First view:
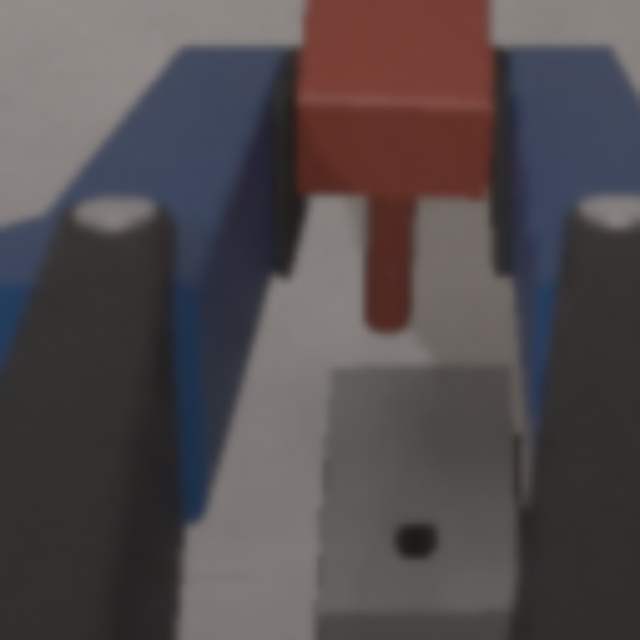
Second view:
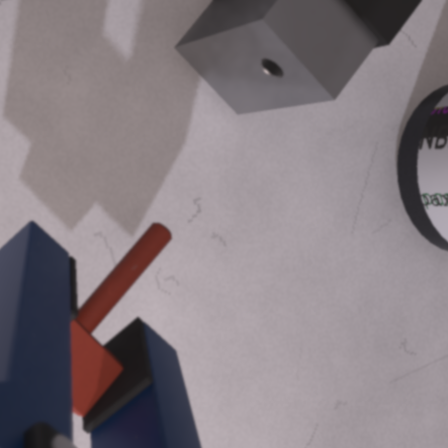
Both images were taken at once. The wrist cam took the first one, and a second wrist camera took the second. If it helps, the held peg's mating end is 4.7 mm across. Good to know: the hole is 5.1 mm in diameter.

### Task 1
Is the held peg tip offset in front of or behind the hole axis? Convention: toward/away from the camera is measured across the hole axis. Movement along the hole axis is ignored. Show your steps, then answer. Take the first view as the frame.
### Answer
The first view: tip at [387, 320], hole at [416, 539]
The second view: tip at [164, 228], hole at [271, 68]
Let g be the gap along the axis, d the offset away from the first view's camera, and s the offset to the right in the first view
s ≈ -2.2 mm
In the first view it looks 20.9 mm out along the axis: 0.56 g + 0.83 d + 0.01 s = 20.9
In the second view it looks 34.8 mm out along the axis: 0.88 g + 0.44 d - 0.16 s = 34.8
Solving: g = 40.1 mm, d = -1.8 mm
So: In front

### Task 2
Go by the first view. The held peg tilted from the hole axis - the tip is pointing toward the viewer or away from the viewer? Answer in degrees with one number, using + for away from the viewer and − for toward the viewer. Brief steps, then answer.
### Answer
If it were straight, the held peg would be seen about 40° from end-on
It's seen about 40° from end-on
Its tail end leans 40 - 40 = 0°
So: 0

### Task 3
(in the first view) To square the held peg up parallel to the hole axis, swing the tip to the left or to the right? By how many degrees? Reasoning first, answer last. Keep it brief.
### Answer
Tip at [387, 320]
30 mm back along its center line: [395, 95]
If it were straight, that would be at [377, 95]
The difference has a component of 17.9 px to the right
At about 11.7 px/mm, that's 17.9 / 11.7 = 1.5 mm
Its tail end leans asin(1.5 / 30) = 3° that way, so its tip points to the left
So: Right, 3°

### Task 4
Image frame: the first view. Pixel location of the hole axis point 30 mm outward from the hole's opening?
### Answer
[411, 371]

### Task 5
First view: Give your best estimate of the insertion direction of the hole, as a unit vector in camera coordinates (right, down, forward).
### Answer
[-0.04, 0.70, 0.72]

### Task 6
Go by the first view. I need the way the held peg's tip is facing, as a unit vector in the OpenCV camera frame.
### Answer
[-0.09, 0.70, 0.71]

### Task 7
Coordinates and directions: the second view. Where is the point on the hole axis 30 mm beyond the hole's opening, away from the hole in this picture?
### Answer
[182, 182]

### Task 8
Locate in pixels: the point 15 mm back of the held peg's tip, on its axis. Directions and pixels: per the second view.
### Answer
[113, 288]

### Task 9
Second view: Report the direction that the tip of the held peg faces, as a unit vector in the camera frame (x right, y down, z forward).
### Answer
[0.65, -0.72, 0.23]

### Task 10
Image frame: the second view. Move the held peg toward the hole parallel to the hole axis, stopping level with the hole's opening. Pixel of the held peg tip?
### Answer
[282, 74]

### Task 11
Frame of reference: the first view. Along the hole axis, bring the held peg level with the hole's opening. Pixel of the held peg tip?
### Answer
[396, 551]

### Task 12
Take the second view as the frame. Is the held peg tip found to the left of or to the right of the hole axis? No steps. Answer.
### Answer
Right
